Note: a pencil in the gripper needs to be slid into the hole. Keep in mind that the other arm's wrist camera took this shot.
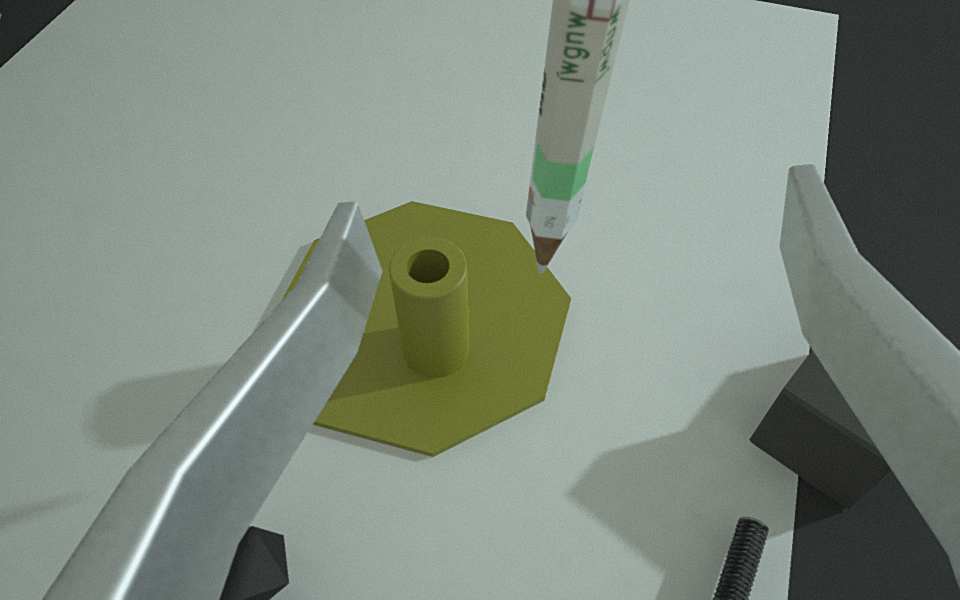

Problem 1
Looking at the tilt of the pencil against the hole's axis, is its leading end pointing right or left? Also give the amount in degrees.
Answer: Left, 1 deg
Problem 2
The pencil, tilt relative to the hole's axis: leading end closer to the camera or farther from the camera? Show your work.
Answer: If it were straight, the pencil would be seen about 38° from end-on
It's seen about 29° from end-on
Its back end leans 38 - 29 = 9° closer to the camera, so its leading end points farther from the camera
=> Farther
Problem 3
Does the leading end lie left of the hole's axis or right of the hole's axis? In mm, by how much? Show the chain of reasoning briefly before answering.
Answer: Leading end at (541, 271), hole at (427, 266)
Gap along the axis ≈ 15.7 mm
Pushed straight in, it lands at (537, 309)
Its miss has a component of 109.1 px right
Scale that way ≈ 3.87 px/mm
Offset = 109.1 / 3.87 = 28.2 mm
=> Right, 28.2 mm
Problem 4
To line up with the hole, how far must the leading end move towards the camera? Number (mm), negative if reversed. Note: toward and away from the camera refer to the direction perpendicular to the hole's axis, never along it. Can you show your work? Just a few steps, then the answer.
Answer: Leading end at (541, 271), hole at (427, 266)
Gap along the axis ≈ 15.7 mm
Pushed straight in, it lands at (537, 309)
Its miss has a component of 44.2 px closer to the camera
Scale that way ≈ 3.11 px/mm
Offset = 44.2 / 3.11 = 14.2 mm
=> -14.2
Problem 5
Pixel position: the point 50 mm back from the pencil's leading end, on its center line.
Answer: (565, 138)
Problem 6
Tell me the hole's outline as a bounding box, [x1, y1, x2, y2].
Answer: [406, 249, 449, 283]
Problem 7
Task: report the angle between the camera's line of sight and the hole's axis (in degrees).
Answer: 38 deg
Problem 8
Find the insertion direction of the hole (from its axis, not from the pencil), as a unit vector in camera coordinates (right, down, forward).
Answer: [0.00, 0.58, 0.81]
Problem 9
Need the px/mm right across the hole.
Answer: 3.8
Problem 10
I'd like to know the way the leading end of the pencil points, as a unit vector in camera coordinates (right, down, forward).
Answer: [-0.01, 0.44, 0.90]
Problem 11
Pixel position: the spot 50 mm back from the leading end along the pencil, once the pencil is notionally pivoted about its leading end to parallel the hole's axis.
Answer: (558, 102)
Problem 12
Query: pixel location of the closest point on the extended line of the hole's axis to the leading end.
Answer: (424, 226)
